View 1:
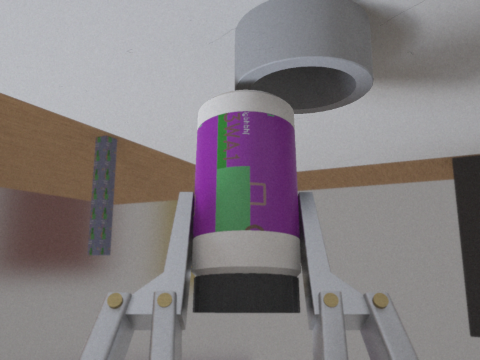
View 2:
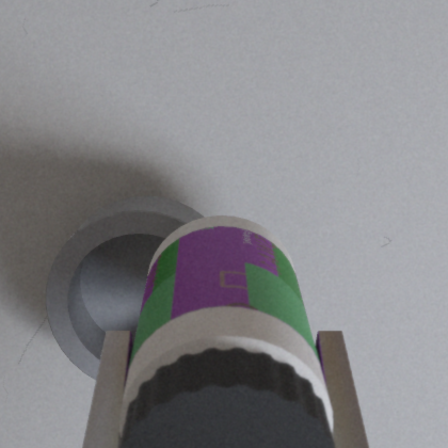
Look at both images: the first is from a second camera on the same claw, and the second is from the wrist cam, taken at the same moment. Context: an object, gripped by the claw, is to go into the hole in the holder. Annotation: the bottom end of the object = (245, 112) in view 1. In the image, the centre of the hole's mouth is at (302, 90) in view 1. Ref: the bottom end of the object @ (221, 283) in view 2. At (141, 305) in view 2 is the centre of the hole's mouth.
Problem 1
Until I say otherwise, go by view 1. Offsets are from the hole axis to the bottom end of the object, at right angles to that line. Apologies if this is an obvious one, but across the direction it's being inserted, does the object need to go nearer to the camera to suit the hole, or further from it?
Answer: nearer
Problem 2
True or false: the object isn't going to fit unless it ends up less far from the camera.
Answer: True
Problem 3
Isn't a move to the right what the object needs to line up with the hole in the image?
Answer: Yes
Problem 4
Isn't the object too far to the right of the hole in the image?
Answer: No
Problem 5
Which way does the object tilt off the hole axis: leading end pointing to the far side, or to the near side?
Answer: far side
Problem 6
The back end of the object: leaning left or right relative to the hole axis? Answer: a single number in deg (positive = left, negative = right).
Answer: -1
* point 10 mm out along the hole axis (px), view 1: (303, 114)
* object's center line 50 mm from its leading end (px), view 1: (246, 229)
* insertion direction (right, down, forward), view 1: [0.00, -0.98, 0.19]
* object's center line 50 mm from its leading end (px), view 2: (224, 383)
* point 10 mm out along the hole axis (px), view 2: (137, 317)
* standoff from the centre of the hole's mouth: 6 mm
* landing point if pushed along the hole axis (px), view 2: (221, 276)
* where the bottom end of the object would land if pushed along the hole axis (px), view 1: (245, 98)
